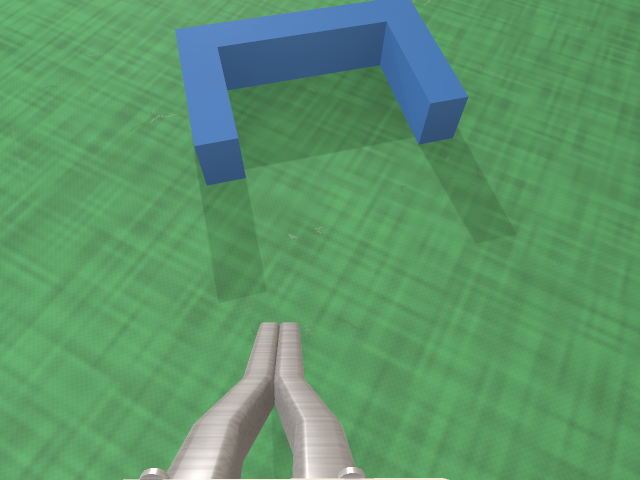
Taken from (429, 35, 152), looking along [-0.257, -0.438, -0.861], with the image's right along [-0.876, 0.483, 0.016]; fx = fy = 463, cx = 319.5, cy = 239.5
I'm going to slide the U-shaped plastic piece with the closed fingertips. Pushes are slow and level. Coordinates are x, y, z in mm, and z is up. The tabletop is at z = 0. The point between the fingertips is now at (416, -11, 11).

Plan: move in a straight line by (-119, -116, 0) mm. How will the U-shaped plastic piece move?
It slides, and turns counterclockwise by about 20° (seen from above).

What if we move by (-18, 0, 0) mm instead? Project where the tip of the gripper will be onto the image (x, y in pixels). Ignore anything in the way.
(329, 313)
